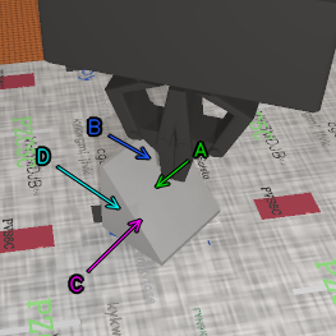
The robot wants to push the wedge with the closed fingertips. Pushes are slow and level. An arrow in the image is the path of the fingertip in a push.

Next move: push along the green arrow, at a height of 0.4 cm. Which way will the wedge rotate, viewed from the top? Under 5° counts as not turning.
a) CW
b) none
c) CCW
c
